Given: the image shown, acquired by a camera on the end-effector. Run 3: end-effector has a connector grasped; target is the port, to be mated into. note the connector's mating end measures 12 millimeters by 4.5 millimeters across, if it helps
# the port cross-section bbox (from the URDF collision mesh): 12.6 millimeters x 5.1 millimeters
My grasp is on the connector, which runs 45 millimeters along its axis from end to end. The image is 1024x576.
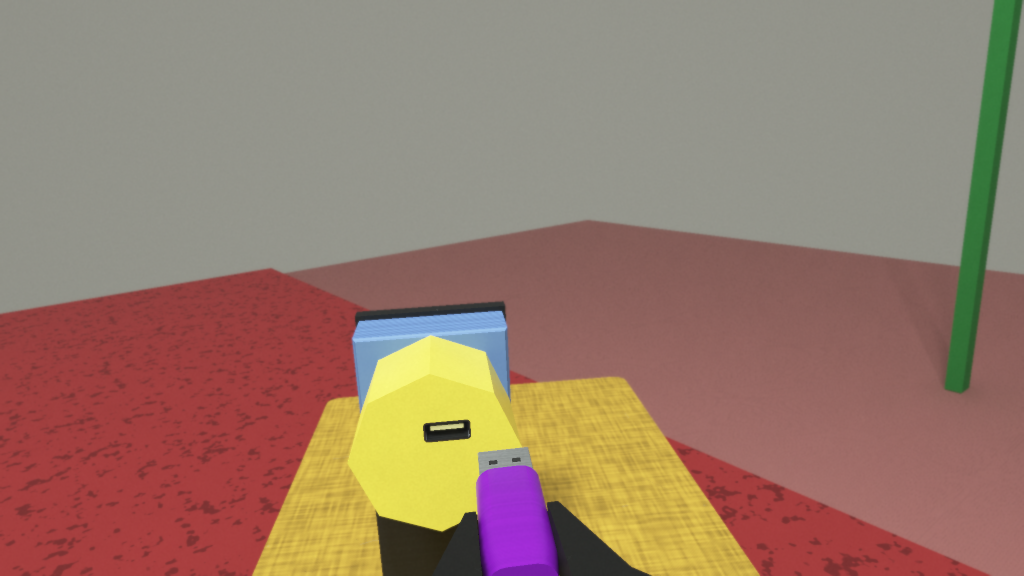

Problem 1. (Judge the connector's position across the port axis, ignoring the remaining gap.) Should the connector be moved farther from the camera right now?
Yes

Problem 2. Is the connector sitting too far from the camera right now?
No

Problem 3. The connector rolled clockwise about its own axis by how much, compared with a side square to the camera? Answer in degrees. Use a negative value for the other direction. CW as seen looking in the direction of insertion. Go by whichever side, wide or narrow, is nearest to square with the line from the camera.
3

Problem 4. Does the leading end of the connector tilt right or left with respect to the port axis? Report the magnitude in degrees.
1 degree right

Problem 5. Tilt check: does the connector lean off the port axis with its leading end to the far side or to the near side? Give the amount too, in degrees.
0 degrees
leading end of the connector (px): [503, 457]
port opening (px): [447, 431]
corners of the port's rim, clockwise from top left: [424, 424], [468, 421], [469, 437], [425, 441]
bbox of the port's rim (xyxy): [424, 421, 469, 441]
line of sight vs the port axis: 26 degrees
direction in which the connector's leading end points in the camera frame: [-0.09, -0.24, 0.97]
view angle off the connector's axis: 29 degrees
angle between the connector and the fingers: 4 degrees
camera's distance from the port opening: 19.6 cm
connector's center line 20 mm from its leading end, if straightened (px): [512, 505]
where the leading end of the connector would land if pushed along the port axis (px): [491, 397]
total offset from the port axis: 16.3 mm
